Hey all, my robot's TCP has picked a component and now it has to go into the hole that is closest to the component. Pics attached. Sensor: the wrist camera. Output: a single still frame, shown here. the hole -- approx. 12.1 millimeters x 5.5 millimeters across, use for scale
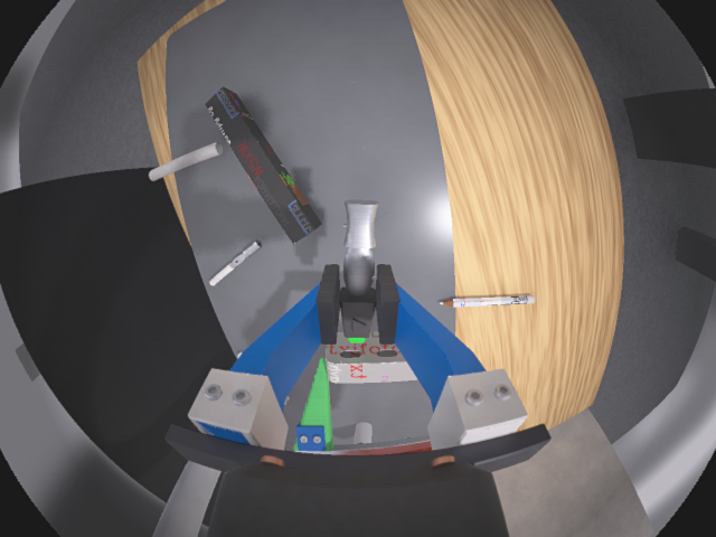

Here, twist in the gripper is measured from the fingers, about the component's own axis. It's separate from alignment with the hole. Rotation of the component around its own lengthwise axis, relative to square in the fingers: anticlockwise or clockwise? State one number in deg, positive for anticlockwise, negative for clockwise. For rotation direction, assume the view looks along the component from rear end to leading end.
0
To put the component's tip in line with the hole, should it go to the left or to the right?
left
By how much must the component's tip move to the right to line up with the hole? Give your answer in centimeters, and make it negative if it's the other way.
-0.31
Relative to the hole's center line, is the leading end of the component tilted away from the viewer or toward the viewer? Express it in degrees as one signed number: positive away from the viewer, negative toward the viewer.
0
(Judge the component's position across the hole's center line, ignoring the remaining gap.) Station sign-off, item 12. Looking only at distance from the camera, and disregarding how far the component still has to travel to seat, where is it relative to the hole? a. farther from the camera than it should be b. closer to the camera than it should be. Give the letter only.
a
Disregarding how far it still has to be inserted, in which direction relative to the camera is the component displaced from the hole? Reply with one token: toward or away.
away
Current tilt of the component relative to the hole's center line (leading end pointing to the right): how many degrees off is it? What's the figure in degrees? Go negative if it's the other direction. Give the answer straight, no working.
-1
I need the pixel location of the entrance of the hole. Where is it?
(350, 354)
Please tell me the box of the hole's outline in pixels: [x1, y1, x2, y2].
[340, 350, 361, 357]
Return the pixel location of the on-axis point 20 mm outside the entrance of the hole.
(350, 327)
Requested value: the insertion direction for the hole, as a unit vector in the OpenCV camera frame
[-0.01, 0.90, 0.43]
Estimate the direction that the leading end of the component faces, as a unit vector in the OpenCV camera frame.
[-0.03, 0.90, 0.43]
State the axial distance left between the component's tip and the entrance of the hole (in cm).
0.61
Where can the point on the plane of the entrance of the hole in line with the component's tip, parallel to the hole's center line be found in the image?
(356, 348)
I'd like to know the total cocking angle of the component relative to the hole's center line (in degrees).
1
